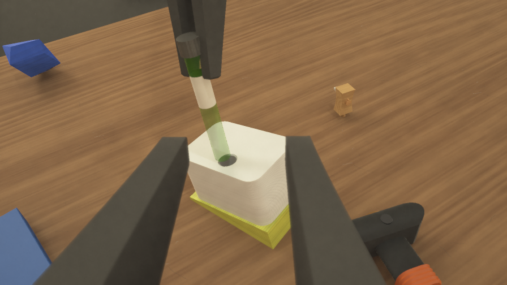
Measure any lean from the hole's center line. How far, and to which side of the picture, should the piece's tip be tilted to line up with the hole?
2° to the right

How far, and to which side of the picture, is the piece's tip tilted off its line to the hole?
2° to the left

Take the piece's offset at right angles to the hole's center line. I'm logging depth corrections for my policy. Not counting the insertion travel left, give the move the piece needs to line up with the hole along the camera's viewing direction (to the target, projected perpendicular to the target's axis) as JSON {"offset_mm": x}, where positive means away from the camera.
{"offset_mm": -3.2}

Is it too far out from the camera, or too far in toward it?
Too far out from the camera, 3.2 mm.

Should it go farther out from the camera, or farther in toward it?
Farther in toward the camera, 3.2 mm.

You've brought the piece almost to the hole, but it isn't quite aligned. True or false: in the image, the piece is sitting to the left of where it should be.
True

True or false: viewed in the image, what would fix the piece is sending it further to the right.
True

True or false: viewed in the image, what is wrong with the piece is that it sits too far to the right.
False

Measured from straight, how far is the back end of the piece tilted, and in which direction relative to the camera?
2°, toward the camera
